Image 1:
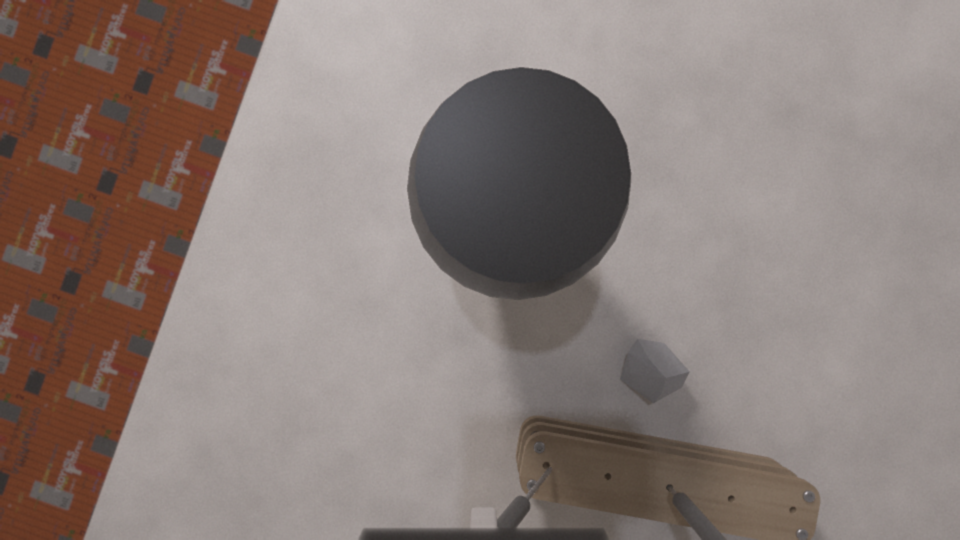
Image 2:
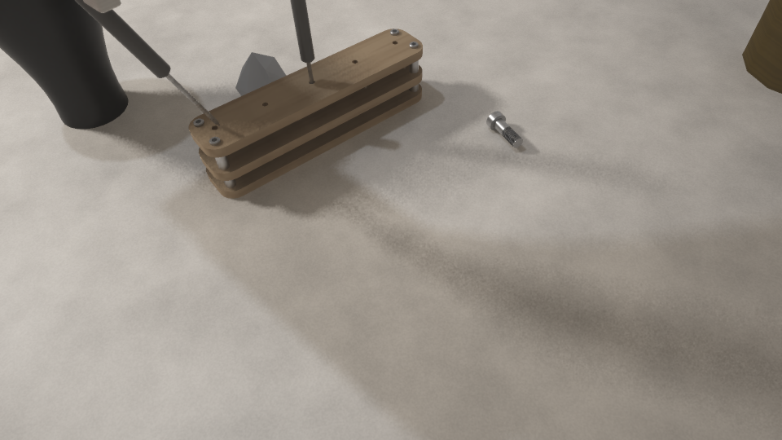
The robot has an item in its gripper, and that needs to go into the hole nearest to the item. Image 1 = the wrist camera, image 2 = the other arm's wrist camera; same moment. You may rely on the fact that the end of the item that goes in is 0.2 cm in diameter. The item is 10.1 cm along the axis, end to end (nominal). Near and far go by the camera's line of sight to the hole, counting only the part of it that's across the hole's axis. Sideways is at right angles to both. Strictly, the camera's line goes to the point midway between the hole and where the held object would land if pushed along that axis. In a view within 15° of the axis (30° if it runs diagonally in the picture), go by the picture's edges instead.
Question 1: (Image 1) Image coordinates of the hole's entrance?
(546, 465)
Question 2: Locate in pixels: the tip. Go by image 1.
(551, 467)
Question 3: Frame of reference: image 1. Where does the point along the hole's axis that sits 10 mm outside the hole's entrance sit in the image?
(549, 474)
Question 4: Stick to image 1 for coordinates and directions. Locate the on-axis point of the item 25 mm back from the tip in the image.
(534, 489)
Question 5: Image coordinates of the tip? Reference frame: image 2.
(219, 125)
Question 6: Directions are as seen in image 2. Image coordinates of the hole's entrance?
(214, 127)
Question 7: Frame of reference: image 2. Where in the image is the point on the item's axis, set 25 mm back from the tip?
(186, 93)
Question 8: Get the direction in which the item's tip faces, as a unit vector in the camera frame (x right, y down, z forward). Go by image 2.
[0.26, 0.37, 0.89]
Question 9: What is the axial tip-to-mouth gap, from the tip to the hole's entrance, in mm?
0.2
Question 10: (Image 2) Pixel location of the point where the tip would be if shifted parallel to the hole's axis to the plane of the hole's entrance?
(219, 125)
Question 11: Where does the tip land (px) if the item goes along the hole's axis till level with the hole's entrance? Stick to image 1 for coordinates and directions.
(551, 467)
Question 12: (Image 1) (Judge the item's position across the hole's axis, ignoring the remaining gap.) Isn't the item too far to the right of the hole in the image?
Yes
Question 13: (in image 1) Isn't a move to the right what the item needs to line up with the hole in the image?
No
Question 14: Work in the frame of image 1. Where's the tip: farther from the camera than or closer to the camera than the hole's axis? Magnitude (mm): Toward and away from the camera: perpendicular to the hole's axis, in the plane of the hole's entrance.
1.4 mm farther
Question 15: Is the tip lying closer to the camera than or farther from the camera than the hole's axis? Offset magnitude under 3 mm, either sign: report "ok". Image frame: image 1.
ok
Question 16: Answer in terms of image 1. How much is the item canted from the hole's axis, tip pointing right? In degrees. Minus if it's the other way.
21
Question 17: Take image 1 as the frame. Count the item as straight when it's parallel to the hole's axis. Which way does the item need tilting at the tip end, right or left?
Left
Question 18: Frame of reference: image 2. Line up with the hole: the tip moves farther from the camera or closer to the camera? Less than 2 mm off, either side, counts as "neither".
neither
